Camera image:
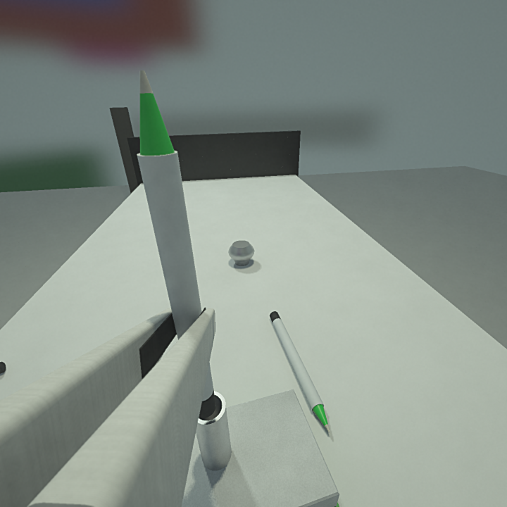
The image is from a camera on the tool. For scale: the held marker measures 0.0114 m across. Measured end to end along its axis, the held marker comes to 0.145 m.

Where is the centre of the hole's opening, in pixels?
(208, 406)

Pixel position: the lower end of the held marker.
(205, 408)

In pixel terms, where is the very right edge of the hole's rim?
(222, 402)

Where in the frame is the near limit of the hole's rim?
(211, 420)

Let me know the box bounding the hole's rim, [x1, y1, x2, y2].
[194, 394, 222, 420]

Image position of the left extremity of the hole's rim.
(194, 411)

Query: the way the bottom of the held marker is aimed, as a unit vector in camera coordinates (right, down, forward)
[0.03, 0.88, 0.48]

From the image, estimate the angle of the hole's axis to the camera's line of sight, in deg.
33 degrees

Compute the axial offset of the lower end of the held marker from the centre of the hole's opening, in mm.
7.7 mm

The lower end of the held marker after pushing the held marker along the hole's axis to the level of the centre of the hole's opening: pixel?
(206, 416)

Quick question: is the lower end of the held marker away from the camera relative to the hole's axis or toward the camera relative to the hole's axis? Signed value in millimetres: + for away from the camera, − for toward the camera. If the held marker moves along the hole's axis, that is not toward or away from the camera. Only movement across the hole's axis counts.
-5.2

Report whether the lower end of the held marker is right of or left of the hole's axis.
left

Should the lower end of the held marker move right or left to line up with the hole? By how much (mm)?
right, 1.9 mm

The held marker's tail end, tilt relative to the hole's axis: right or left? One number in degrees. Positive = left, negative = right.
0

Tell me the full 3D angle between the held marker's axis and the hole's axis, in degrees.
0 degrees
